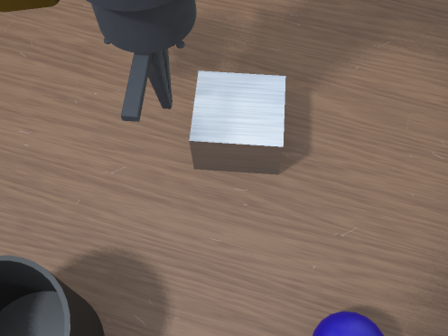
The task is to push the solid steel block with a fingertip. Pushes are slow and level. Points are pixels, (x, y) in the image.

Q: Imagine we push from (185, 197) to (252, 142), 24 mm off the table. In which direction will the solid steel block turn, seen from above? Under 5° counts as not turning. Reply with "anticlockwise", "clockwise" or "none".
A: anticlockwise
